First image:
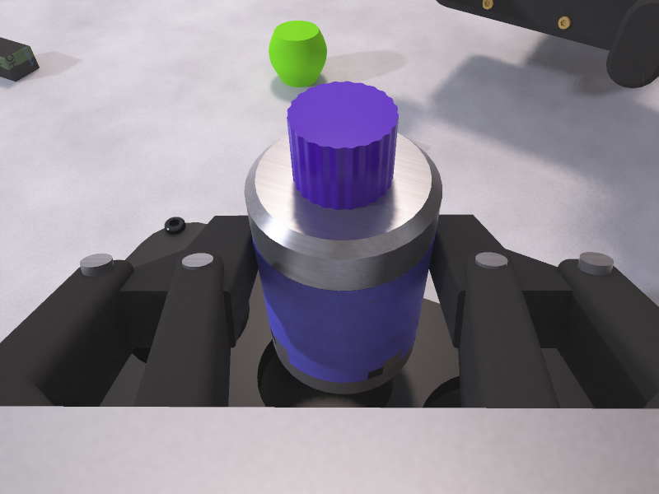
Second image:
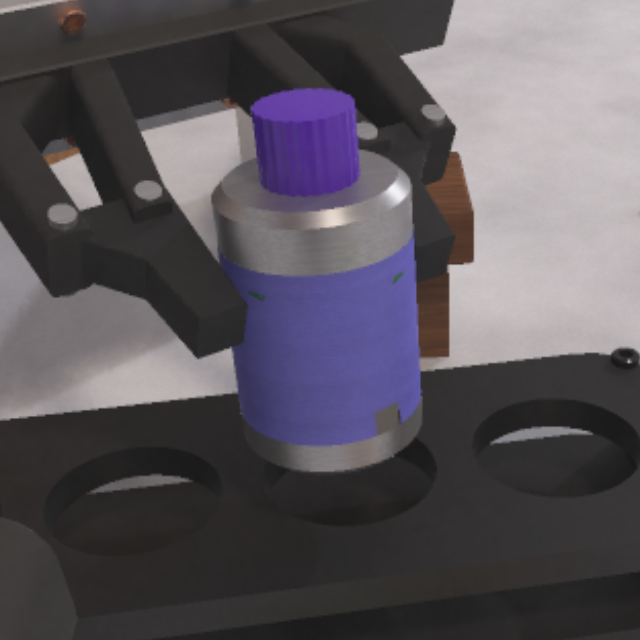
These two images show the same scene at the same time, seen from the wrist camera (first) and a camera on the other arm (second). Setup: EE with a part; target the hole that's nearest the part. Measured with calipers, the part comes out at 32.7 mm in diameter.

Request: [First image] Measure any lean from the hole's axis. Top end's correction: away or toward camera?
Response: away
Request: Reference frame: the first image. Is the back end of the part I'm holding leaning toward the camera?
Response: Yes.
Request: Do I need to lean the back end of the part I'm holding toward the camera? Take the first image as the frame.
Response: No.
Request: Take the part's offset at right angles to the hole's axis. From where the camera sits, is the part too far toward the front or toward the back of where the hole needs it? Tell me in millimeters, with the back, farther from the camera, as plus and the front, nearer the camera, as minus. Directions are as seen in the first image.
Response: +2.8 mm
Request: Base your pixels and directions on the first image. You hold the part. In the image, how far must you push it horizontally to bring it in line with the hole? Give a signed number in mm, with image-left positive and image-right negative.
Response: +4.5 mm
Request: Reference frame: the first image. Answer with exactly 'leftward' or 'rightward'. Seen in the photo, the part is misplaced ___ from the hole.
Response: rightward
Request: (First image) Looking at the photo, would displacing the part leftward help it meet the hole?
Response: Yes
